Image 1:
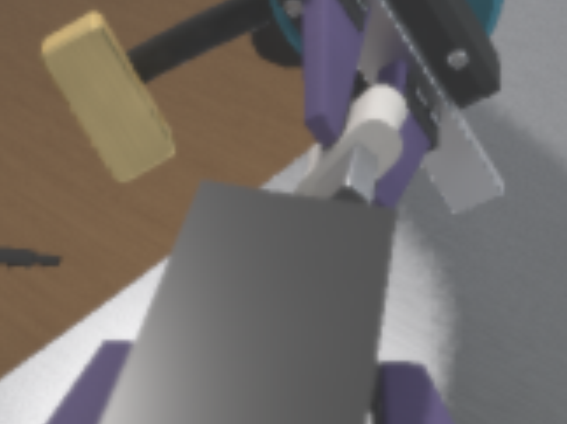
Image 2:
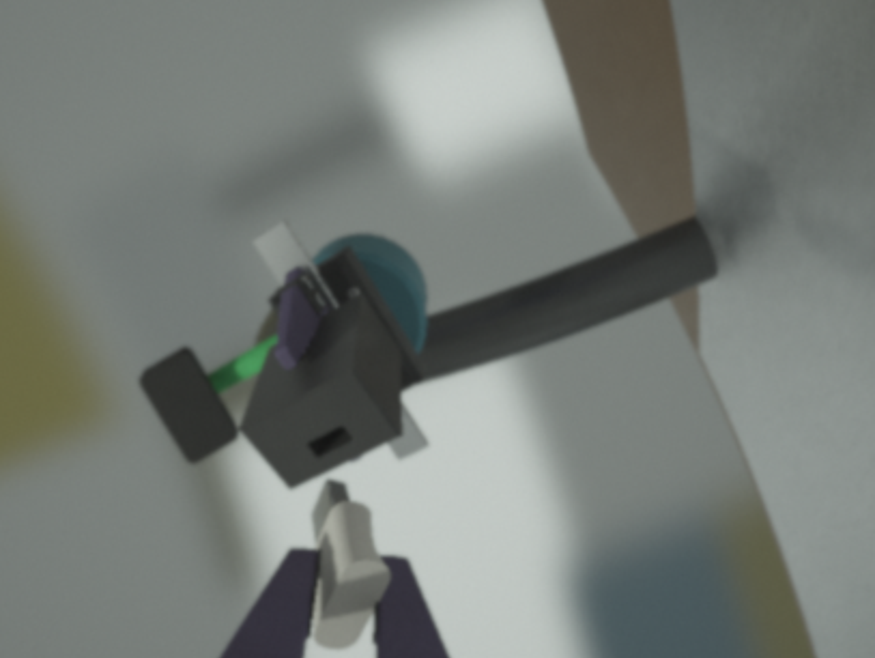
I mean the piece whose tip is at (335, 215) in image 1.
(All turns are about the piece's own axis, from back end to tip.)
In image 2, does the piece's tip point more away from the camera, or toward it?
Away
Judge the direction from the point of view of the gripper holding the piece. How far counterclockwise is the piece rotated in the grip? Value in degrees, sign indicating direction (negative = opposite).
-17
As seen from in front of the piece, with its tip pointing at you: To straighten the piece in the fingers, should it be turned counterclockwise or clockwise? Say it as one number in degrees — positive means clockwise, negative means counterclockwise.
17
